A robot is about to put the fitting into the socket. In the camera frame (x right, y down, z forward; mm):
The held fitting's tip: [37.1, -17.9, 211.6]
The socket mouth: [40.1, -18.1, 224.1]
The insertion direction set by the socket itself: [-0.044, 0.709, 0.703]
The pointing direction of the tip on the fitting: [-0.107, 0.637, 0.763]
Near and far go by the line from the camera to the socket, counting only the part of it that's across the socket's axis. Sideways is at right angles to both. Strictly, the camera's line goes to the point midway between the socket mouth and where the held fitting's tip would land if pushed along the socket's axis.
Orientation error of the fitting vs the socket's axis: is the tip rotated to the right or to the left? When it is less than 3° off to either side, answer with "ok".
Left
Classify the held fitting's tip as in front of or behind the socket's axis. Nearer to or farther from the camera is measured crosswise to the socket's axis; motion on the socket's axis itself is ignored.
In front
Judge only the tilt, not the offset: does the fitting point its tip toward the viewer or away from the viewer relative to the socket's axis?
Away
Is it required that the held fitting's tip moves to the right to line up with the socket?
Yes
